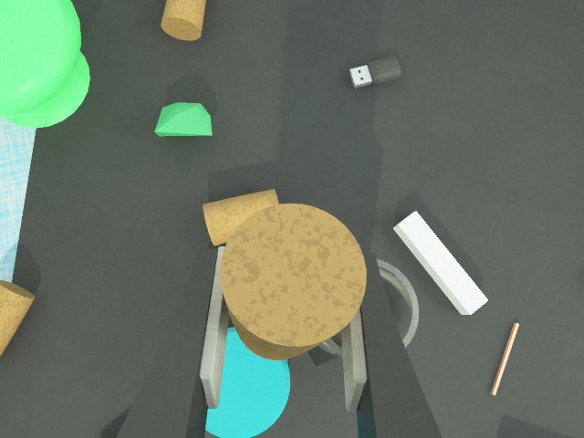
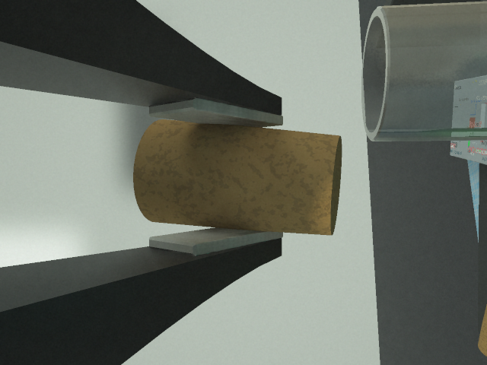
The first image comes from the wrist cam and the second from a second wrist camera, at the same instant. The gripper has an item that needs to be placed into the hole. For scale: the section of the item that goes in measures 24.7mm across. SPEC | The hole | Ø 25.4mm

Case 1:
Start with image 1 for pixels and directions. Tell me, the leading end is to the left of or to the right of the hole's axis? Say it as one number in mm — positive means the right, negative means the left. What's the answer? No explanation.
-24.7

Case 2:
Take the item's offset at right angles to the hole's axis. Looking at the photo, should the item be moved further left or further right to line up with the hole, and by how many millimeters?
Further right, 24.7 mm

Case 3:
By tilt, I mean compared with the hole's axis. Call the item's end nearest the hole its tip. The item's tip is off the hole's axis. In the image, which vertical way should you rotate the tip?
Up

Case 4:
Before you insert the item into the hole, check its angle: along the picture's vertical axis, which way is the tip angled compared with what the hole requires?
Down

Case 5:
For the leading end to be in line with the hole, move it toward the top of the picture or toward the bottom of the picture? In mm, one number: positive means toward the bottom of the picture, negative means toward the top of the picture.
-1.7

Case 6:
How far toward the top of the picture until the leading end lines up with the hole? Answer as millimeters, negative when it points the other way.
1.7

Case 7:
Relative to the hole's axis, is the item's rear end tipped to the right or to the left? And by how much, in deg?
4.8° right

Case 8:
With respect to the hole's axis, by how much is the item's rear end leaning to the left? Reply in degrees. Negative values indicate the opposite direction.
-4.8
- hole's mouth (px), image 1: (366,309)
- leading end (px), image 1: (277,316)
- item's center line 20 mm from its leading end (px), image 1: (283,299)
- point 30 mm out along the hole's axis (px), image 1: (389,309)
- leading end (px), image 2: (336,185)
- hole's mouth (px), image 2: (372,76)
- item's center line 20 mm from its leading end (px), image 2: (250,178)
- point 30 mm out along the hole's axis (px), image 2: (240,79)
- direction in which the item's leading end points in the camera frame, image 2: [0.95, 0.08, -0.30]
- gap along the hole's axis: 8.2 mm
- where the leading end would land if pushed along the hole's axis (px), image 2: (374,185)
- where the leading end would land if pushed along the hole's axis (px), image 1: (277,315)
